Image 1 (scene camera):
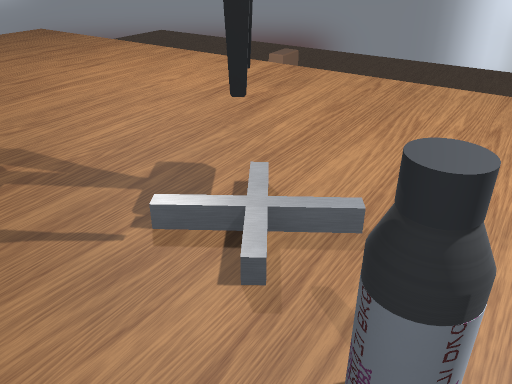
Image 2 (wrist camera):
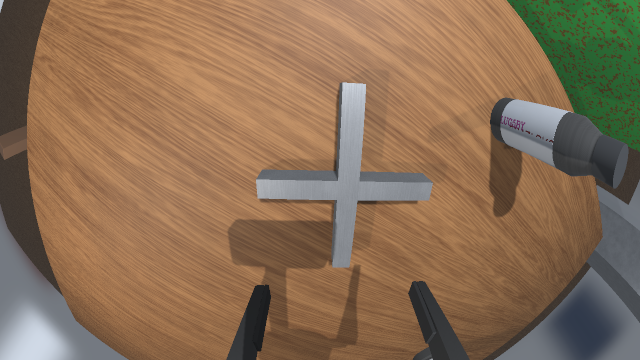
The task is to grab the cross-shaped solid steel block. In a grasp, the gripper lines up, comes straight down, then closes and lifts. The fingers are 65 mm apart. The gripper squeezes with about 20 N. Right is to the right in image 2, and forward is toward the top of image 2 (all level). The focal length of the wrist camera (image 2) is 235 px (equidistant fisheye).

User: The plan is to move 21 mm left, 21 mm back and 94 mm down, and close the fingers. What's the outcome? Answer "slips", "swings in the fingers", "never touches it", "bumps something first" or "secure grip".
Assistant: bumps something first

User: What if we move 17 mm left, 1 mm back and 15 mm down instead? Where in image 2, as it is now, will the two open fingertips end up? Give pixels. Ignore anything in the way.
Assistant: (243, 267) and (371, 269)

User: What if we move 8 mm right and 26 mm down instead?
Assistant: (293, 254) and (409, 251)

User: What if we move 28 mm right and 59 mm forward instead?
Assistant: (337, 166) and (497, 170)

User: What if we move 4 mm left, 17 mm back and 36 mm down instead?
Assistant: (276, 263) and (381, 263)

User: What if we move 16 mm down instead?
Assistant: (275, 267) and (401, 265)

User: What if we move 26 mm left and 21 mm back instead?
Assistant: (228, 310) and (352, 316)

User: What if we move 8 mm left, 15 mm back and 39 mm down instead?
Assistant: (270, 258) and (373, 258)
